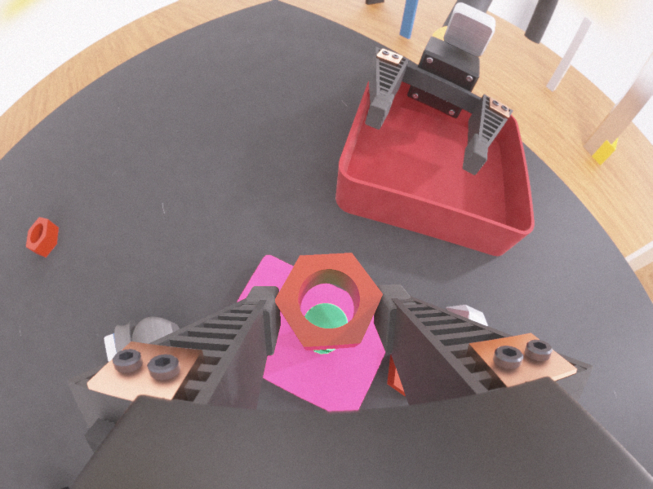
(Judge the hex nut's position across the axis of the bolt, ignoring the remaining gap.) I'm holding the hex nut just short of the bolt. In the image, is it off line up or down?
up

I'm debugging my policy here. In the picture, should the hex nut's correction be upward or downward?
Downward
